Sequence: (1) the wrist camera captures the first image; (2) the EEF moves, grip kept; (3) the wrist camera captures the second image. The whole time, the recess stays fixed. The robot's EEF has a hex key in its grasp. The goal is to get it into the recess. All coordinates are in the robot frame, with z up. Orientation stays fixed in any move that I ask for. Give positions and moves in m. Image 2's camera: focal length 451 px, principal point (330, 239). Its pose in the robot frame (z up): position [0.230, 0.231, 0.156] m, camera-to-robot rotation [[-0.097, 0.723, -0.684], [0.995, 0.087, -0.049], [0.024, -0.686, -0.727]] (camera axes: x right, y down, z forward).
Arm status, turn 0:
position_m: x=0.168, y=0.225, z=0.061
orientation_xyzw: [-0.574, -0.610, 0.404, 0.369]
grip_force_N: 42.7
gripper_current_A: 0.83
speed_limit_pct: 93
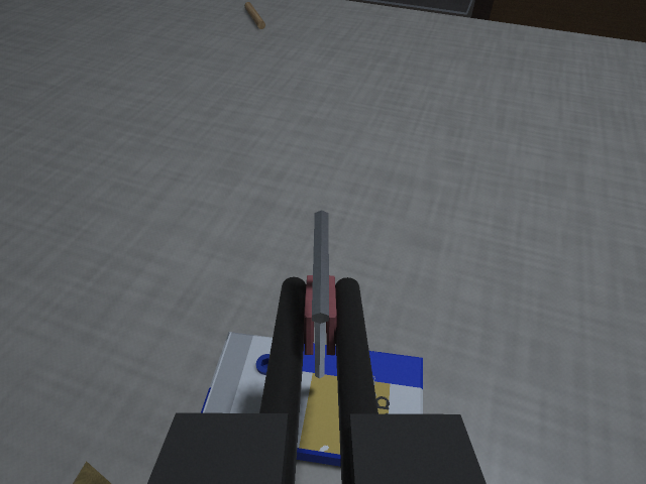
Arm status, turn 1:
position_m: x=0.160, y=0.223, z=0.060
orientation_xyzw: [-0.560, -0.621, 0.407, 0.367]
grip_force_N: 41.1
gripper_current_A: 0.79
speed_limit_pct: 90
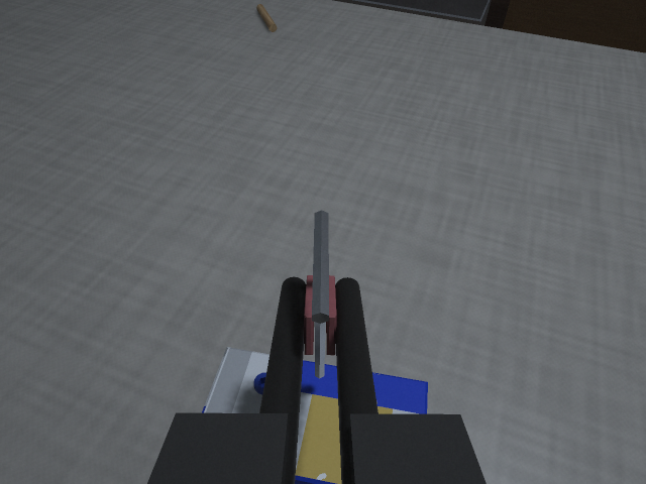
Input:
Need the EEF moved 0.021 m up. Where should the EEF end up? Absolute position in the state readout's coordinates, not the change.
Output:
x=0.160, y=0.223, z=0.081
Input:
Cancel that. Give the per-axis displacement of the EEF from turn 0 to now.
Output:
x=-0.008, y=-0.002, z=-0.001
